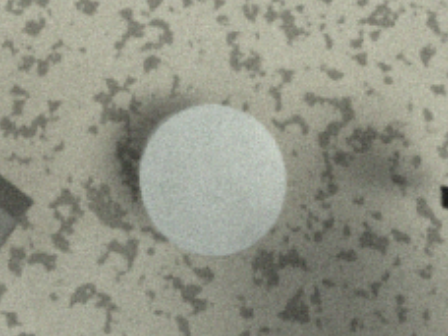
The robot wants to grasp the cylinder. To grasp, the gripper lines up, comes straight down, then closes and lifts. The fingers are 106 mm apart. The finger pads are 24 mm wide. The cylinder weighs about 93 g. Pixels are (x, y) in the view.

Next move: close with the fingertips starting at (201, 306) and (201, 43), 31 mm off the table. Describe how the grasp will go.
It's held firmly, and lifts cleanly.
